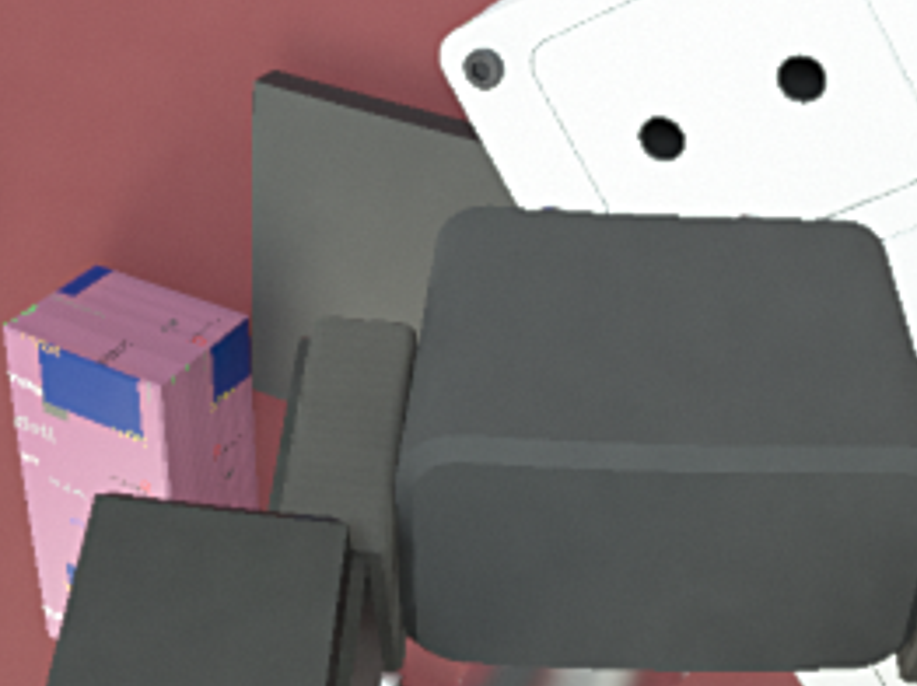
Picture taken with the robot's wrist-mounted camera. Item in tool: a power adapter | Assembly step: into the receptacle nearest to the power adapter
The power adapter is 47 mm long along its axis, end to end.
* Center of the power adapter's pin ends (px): (651,224)
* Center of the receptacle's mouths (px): (730,110)
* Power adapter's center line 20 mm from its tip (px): (658,351)
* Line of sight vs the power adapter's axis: 33°
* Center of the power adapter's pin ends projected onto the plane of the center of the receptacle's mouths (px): (735,115)
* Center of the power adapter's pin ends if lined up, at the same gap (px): (645,218)
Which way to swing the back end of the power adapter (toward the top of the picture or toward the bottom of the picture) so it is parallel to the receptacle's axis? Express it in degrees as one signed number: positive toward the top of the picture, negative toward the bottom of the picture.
8
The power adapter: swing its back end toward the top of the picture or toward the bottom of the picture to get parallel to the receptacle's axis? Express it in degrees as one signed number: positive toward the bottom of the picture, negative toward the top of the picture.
-8
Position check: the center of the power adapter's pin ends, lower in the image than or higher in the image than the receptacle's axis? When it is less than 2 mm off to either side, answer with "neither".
neither
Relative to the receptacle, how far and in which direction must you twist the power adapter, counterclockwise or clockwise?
Twist it 35° counterclockwise.
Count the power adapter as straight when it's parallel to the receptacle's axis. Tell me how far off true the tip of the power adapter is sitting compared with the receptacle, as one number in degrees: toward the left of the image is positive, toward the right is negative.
20°
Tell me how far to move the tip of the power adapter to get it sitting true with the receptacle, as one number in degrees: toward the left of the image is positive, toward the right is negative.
-20°
